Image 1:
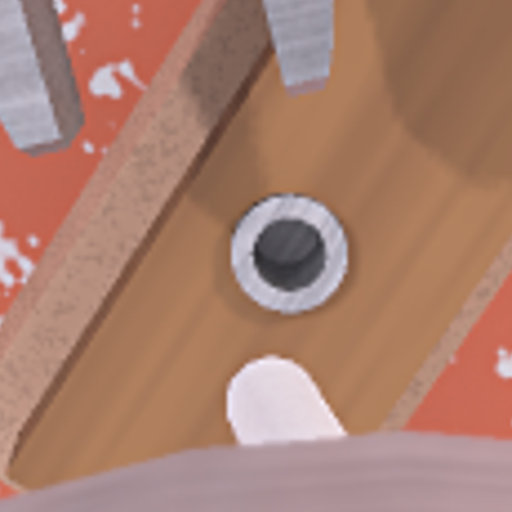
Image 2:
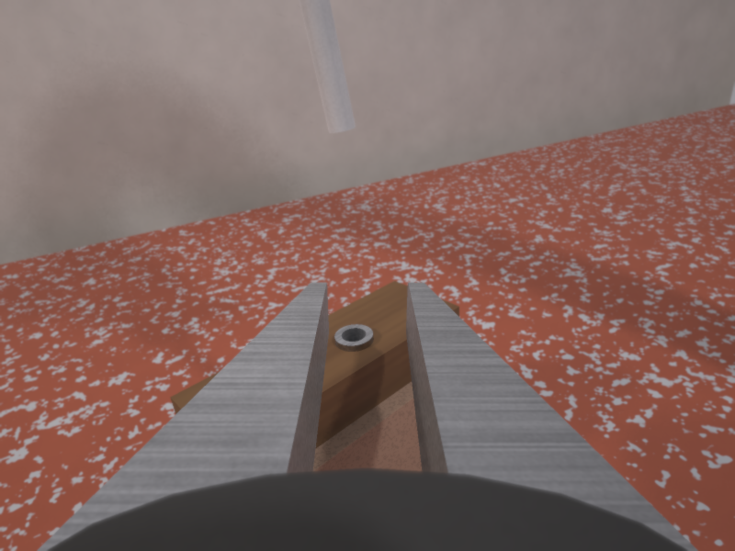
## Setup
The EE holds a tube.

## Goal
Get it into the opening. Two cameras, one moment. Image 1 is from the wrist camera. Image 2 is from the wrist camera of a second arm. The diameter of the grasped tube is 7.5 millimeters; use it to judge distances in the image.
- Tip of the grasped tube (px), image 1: (271, 402)
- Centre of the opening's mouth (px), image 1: (289, 254)
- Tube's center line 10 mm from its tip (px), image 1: (289, 435)
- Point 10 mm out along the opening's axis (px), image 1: (292, 272)
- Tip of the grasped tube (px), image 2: (342, 129)
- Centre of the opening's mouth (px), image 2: (353, 334)
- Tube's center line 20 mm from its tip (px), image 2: (325, 52)
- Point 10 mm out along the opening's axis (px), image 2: (350, 309)
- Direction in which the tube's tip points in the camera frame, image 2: [0.20, 0.89, 0.41]
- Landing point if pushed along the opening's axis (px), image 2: (363, 337)
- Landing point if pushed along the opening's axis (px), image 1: (256, 245)
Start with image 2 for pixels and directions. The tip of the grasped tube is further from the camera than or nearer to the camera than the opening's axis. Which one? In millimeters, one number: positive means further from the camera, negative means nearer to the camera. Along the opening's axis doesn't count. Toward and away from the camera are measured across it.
-2.1
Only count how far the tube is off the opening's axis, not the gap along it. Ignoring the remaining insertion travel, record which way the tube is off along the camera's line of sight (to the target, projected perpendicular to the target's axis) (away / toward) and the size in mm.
Toward, 2.1 mm
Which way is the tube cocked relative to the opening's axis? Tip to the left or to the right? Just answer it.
Right
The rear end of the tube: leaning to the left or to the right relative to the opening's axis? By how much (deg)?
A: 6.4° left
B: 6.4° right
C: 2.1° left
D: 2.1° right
A
